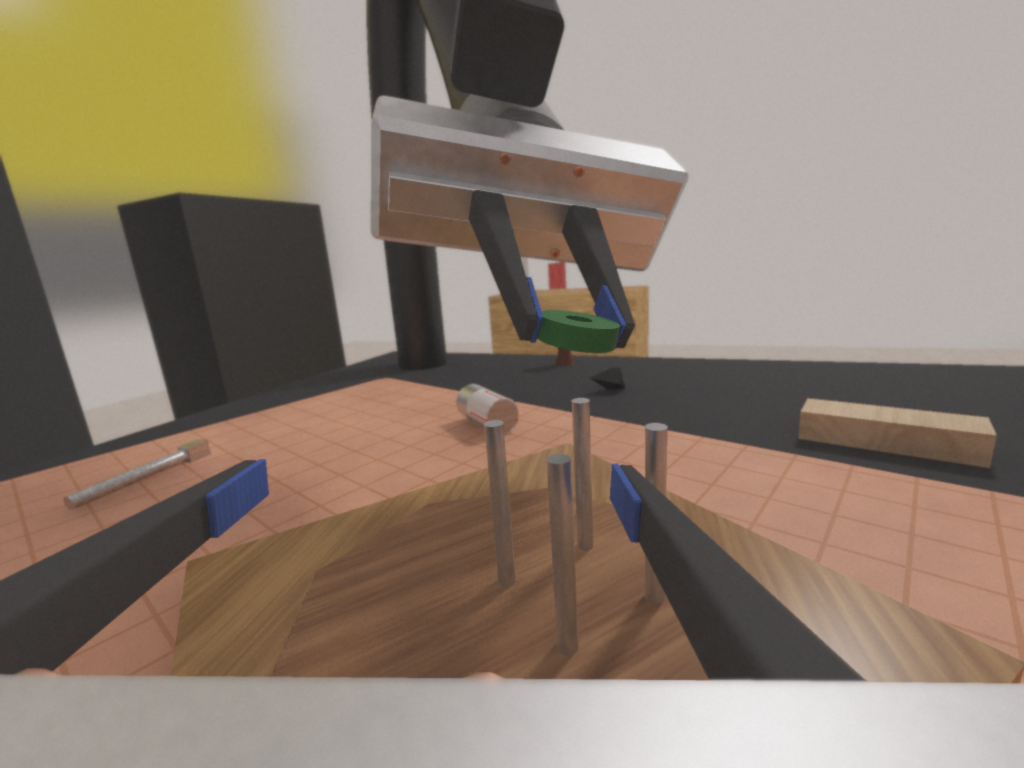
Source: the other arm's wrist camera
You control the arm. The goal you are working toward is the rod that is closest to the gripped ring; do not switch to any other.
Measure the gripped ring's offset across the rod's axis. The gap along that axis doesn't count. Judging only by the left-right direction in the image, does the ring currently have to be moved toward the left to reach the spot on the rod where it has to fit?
No
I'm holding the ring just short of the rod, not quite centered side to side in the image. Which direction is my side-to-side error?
Leftward.
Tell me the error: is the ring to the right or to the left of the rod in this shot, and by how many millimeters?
To the left, 1.2 millimeters
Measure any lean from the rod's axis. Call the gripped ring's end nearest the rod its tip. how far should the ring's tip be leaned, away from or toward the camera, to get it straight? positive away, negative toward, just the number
-3°
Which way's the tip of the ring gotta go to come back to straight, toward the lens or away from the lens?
Toward
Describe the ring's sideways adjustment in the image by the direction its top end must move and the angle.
Left, 12°
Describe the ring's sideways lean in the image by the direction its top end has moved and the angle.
Right, 12°
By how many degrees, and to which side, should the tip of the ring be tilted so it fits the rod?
12° to the right
